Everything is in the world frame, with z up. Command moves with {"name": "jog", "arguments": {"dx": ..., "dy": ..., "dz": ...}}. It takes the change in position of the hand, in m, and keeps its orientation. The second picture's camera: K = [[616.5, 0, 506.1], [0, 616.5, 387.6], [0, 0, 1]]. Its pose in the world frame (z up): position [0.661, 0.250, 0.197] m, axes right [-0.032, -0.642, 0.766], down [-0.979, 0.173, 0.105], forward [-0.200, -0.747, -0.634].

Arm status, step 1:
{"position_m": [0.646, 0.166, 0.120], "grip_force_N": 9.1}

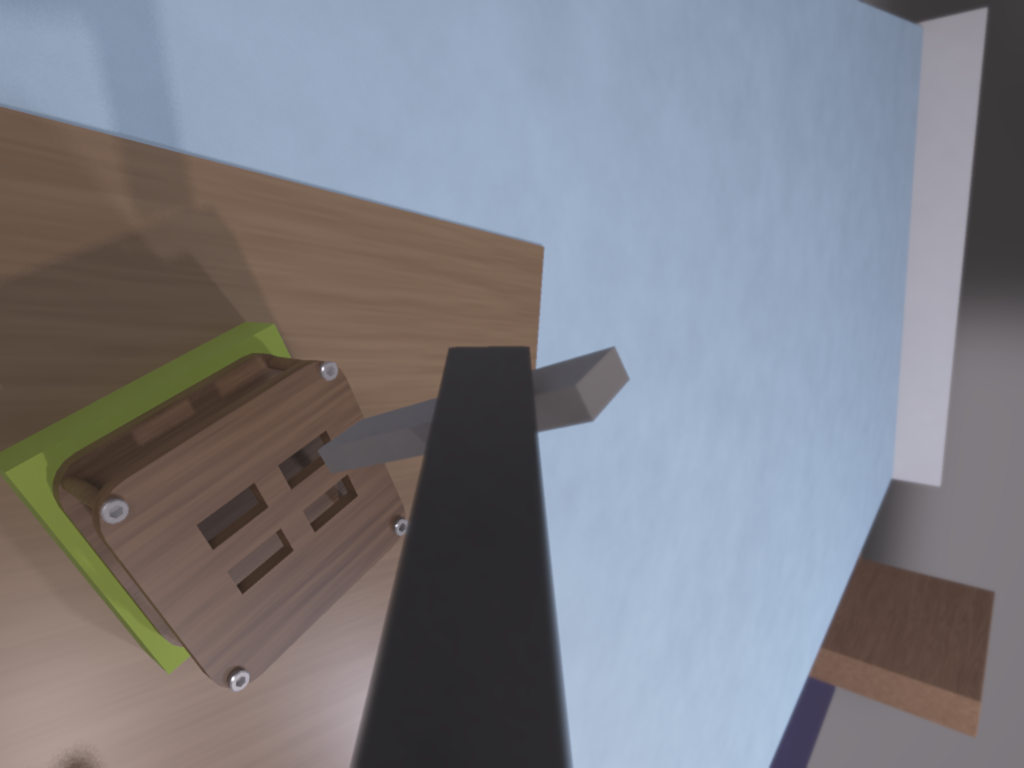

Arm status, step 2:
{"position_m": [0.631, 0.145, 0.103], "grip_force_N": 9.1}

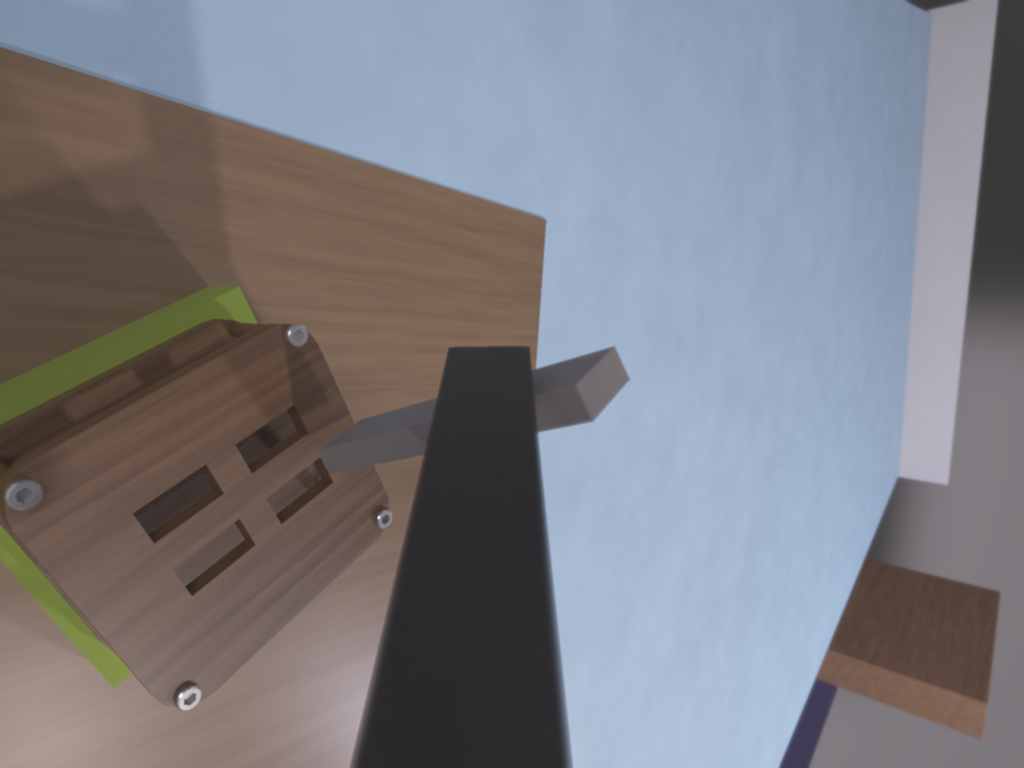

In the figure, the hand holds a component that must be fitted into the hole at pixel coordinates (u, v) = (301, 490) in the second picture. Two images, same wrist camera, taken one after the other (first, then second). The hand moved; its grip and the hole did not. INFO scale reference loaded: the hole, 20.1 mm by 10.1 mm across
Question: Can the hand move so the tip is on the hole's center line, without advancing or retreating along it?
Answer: {"name": "jog", "arguments": {"dx": -0.013, "dy": 0.011, "dz": 0.000}}

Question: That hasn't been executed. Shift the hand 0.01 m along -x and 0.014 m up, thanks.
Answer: {"name": "jog", "arguments": {"dx": -0.010, "dy": 0.000, "dz": 0.014}}
